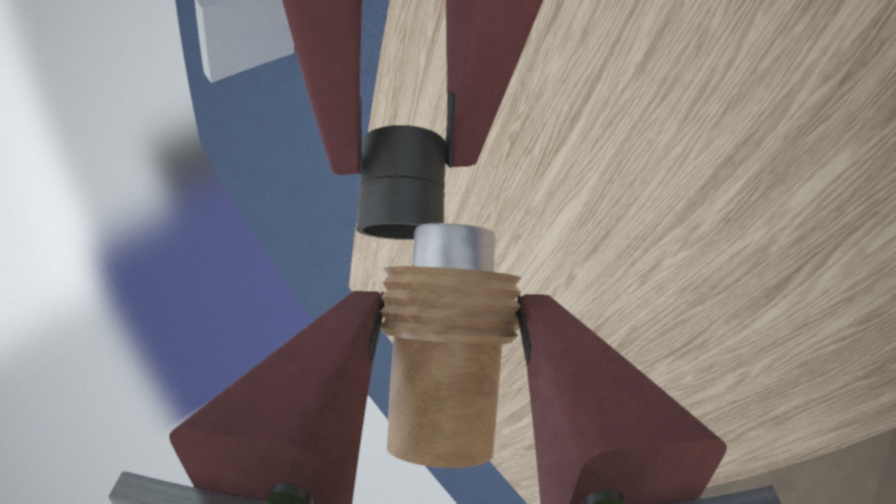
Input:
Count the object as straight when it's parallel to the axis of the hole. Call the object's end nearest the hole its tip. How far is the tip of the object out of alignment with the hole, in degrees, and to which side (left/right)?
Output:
3 degrees, right
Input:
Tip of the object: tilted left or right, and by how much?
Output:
Right by 3°
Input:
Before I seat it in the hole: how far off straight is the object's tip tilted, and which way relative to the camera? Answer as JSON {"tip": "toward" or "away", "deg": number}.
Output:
{"tip": "toward", "deg": 2}
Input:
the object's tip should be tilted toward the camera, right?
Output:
no
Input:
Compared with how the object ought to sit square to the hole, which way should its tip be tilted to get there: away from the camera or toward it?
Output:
Away from the camera
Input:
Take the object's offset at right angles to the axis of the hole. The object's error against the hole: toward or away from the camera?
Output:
Toward
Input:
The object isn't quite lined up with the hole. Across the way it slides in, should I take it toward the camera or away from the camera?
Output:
away
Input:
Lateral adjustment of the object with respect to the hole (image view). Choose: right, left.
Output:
Left
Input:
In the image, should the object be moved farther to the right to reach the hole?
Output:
No
